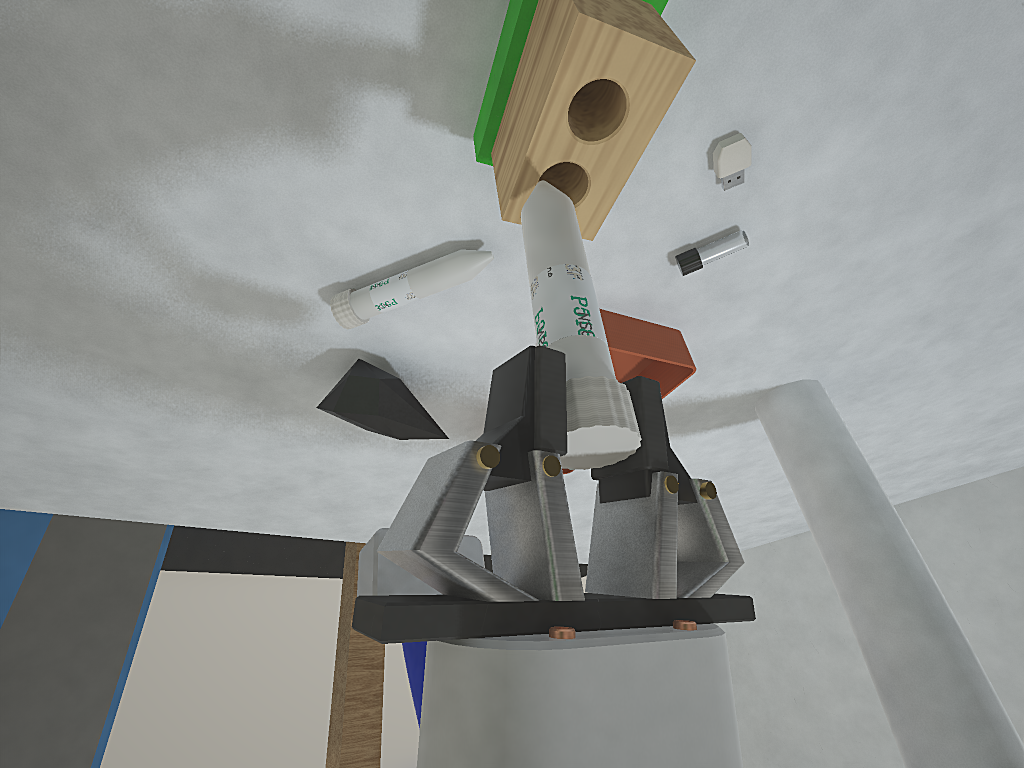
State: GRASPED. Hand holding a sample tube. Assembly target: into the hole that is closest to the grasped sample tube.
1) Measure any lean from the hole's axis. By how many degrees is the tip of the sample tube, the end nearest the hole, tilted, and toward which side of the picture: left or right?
2° to the right
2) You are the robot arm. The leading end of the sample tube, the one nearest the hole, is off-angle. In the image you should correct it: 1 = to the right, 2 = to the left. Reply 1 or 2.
2
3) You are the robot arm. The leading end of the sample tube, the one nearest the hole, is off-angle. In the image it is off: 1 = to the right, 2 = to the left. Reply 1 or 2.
1
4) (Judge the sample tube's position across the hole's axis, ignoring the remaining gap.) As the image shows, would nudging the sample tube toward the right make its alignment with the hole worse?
No
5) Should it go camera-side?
No.
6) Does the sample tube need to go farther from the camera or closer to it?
Farther from the camera, by 7.1 mm.
